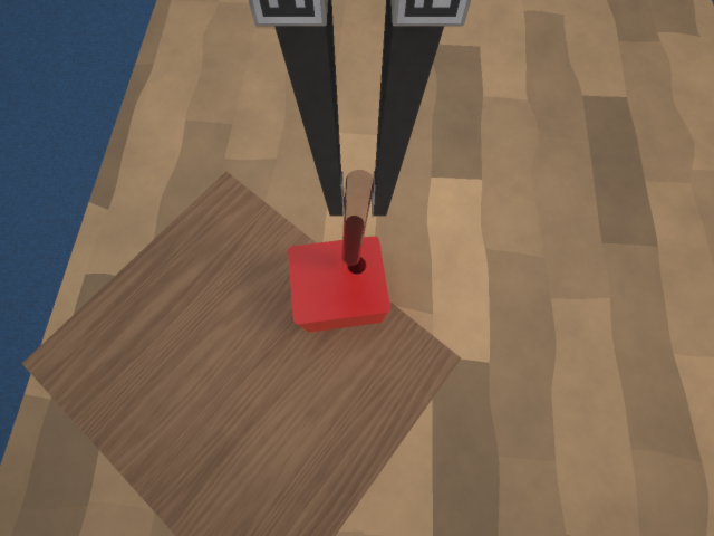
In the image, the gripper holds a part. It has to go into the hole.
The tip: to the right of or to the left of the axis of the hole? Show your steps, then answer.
Tip at [350, 257], hole at [356, 264]
Gap along the axis ≈ 17.0 mm
Pushed straight in, it lands at [351, 264]
Its miss has a component of 5.5 px to the left
Scale that way ≈ 1.23 px/mm
Offset = 5.5 / 1.23 = 4.5 mm
Final answer: left
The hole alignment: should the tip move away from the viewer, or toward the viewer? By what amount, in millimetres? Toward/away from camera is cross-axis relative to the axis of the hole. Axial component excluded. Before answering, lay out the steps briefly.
Tip at [350, 257], hole at [356, 264]
Gap along the axis ≈ 17.0 mm
Pushed straight in, it lands at [351, 264]
Its miss has a component of 0.5 px away from the viewer
Scale that way ≈ 1.18 px/mm
Offset = 0.5 / 1.18 = 0.4 mm
Final answer: toward, 0.4 mm
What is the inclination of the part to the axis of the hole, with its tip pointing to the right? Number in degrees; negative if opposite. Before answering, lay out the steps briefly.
Tip at [350, 257]
50 mm back along its center line: [354, 228]
If it were straight, that would be at [349, 232]
The difference has a component of 5.1 px to the right
At about 1.61 px/mm, that's 5.1 / 1.61 = 3.2 mm
Its top leans asin(3.2 / 50) = 4° that way, so its tip points to the left
Final answer: -4
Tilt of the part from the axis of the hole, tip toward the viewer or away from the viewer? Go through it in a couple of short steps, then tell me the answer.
Tip at [350, 257]
50 mm back along its center line: [354, 228]
If it were straight, that would be at [349, 232]
The difference has a component of 4.4 px away from the viewer
At about 1.49 px/mm, that's 4.4 / 1.49 = 3.0 mm
Its top leans asin(3.0 / 50) = 3° that way, so its tip points toward the viewer
Final answer: toward
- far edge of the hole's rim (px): [356, 255]
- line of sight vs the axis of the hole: 17 degrees
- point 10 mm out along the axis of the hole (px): [356, 261]
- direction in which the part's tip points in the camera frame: [-0.06, 0.34, 0.94]
